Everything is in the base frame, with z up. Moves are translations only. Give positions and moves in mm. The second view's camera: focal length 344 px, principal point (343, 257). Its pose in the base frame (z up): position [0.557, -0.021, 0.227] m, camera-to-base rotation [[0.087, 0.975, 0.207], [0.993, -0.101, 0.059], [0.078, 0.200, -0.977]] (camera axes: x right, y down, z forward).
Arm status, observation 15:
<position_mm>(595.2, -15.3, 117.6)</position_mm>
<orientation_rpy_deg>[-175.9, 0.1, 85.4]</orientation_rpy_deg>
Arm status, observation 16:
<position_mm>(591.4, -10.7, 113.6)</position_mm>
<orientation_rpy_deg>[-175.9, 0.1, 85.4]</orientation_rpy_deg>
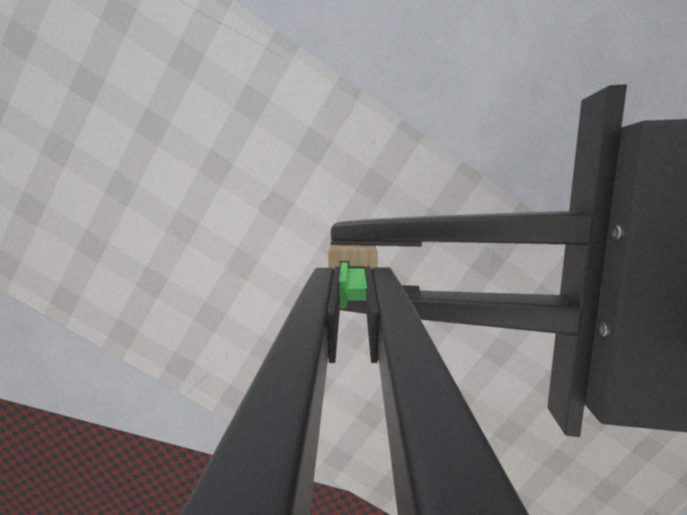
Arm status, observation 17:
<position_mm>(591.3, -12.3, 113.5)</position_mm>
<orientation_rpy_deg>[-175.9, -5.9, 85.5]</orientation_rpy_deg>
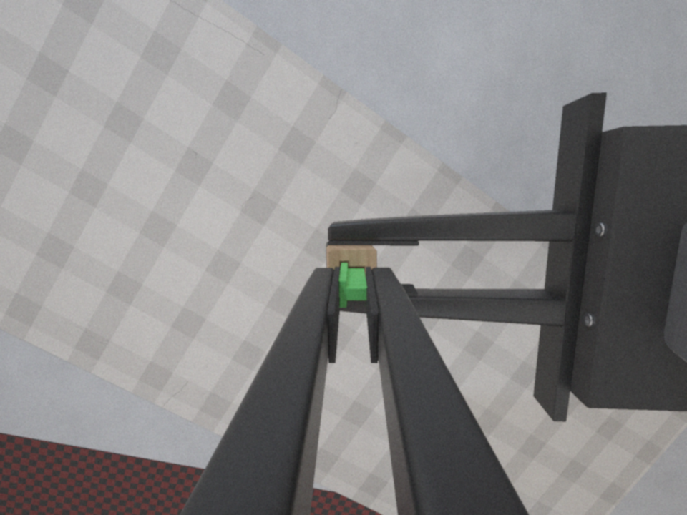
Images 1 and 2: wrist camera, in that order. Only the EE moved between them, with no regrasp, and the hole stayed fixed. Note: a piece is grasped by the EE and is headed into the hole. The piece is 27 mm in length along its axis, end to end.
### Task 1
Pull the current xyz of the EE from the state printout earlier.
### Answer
(591.3, -12.3, 113.5)
